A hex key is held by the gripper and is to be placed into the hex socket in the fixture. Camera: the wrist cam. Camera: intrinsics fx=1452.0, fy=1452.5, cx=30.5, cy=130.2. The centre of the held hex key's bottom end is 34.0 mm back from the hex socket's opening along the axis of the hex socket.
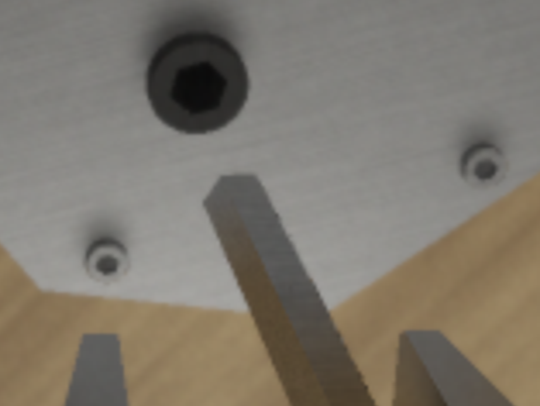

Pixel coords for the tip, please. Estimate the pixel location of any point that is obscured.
(235, 198)
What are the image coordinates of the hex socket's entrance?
(198, 88)
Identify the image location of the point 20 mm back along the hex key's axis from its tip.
(289, 311)
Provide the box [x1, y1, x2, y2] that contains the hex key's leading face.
[207, 175, 262, 221]
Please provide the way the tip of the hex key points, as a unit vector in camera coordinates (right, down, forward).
[-0.11, -0.45, 0.89]
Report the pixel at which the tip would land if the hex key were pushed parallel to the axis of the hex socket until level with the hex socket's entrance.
(196, 83)
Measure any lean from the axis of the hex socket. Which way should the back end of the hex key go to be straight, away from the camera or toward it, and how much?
Toward the camera, 7 degrees.
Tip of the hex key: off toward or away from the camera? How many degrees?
Toward, 7°
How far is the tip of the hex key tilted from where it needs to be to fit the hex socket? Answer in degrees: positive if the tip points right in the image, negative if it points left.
-4°
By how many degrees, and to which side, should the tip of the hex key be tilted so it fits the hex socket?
4° to the right
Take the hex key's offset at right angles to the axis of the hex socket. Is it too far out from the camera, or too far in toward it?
Too far in toward the camera, 0.7 mm.
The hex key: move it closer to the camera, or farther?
Farther
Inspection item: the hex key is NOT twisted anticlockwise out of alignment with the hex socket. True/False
True
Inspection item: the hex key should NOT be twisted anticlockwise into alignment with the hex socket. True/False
False
